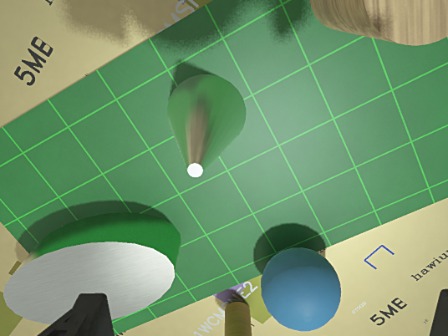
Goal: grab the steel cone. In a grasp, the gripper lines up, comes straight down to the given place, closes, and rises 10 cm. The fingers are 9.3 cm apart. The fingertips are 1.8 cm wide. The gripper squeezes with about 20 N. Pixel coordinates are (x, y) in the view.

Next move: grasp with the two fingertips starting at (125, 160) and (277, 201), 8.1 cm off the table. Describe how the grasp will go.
A finger catches its edge, and pushes it aside.
